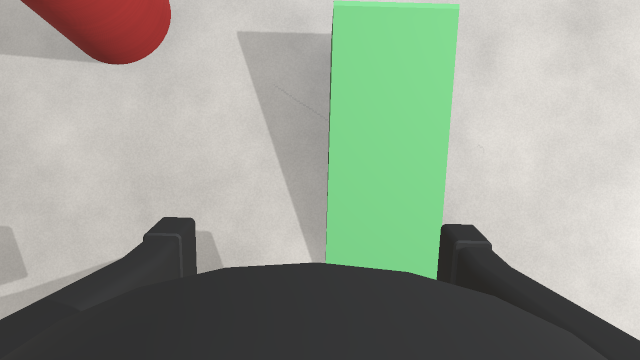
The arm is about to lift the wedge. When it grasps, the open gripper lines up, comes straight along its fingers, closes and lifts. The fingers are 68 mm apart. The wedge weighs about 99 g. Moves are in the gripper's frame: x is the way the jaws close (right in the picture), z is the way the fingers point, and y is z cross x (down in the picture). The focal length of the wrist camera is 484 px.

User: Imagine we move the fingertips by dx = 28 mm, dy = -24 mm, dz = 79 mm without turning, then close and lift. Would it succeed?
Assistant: Yes.

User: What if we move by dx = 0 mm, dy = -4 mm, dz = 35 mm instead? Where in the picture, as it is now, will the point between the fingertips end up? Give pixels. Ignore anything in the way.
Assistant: (318, 207)

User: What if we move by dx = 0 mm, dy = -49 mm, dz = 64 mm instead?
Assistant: (321, 75)

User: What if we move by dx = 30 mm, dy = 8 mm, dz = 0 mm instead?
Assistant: (419, 285)

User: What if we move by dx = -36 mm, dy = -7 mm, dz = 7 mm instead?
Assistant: (196, 223)

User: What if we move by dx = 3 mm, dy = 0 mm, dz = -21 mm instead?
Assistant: (329, 289)

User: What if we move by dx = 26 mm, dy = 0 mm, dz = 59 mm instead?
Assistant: (383, 202)

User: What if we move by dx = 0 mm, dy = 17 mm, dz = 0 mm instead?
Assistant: (315, 311)
